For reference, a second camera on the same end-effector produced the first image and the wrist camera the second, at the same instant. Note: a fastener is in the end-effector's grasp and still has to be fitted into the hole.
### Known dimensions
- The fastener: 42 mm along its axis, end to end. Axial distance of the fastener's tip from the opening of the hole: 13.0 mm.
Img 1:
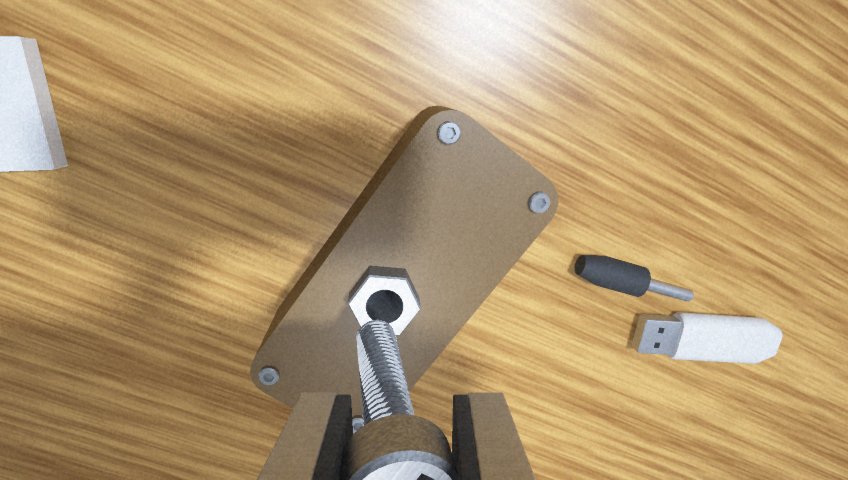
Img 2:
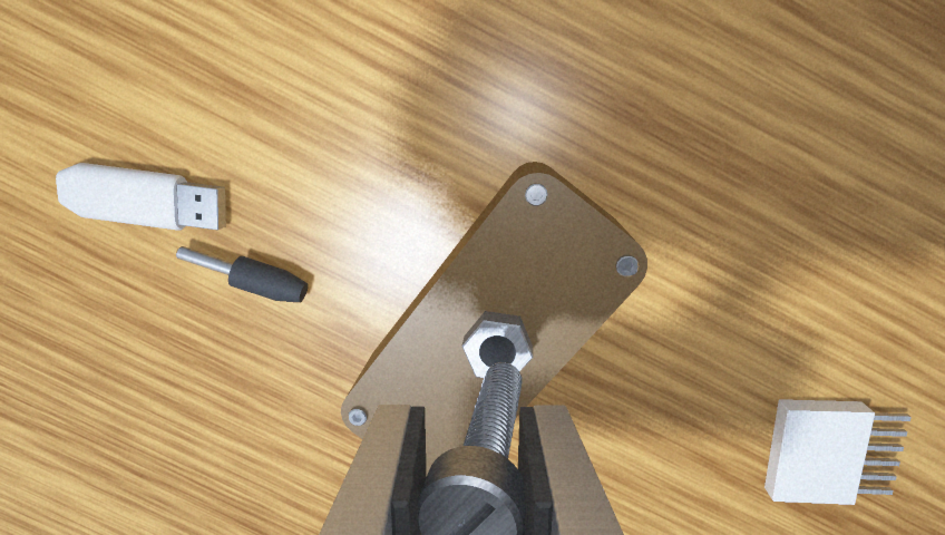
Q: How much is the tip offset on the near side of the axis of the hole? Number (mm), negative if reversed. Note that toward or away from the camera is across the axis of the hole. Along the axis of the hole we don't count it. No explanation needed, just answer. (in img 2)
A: 0.4
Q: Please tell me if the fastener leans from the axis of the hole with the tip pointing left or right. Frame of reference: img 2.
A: Right
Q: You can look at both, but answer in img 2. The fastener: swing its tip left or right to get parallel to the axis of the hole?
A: Left
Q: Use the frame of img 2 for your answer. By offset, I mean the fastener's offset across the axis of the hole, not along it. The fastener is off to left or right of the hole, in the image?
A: Right
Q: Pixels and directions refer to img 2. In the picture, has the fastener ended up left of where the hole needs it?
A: No
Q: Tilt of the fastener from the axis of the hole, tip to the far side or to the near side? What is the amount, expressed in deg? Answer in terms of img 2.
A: Near side, 0.4°
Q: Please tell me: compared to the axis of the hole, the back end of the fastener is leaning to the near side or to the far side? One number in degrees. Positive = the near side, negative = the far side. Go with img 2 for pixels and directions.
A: -0.4
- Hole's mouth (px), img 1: (384, 306)
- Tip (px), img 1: (375, 336)
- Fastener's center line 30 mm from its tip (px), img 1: (391, 437)
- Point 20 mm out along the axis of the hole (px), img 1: (384, 352)
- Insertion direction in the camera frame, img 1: [-0.08, -0.30, 0.95]
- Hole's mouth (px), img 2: (497, 352)
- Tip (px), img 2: (503, 378)
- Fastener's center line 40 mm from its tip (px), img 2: (469, 515)
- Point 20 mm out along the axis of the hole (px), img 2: (493, 396)
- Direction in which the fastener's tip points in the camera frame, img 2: [0.17, -0.28, 0.94]
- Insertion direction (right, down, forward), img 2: [0.08, -0.28, 0.96]
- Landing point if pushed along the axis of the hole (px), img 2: (505, 351)
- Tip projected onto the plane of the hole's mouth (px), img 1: (376, 308)
